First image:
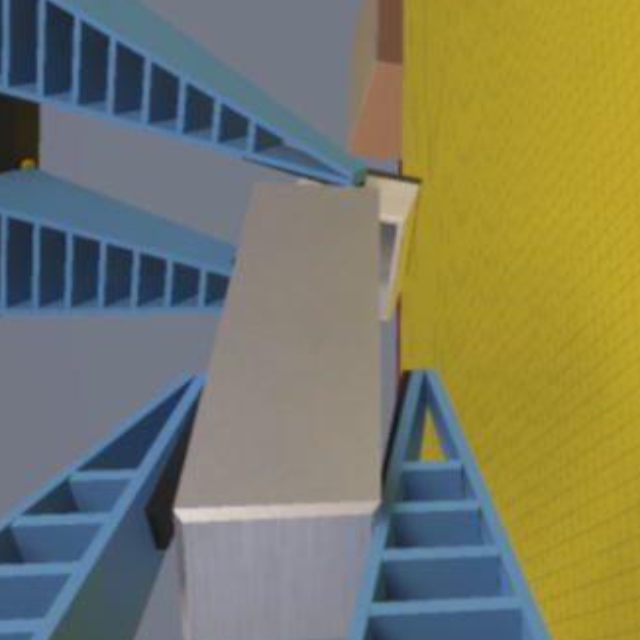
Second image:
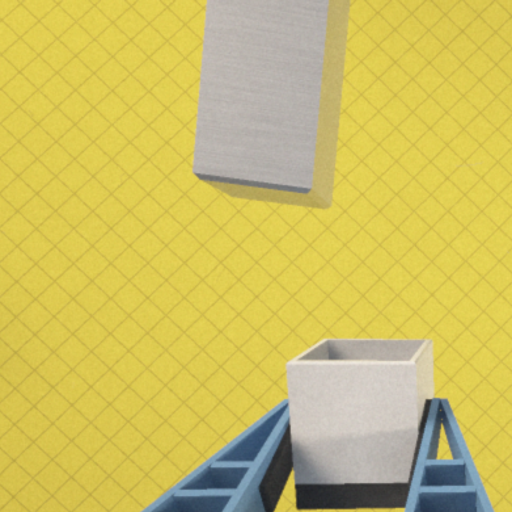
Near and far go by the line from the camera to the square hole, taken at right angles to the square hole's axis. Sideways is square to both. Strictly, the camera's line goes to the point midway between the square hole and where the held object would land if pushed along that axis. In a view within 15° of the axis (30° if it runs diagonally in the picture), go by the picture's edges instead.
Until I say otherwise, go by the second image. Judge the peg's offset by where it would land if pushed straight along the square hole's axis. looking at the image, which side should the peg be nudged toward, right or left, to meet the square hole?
right

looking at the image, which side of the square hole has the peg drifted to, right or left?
left

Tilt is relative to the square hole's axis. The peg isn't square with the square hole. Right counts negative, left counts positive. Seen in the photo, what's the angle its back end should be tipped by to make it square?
8°

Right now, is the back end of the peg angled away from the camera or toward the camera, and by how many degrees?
Away from the camera, 8 degrees

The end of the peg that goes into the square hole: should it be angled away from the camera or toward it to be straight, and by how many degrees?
Away from the camera, 8°
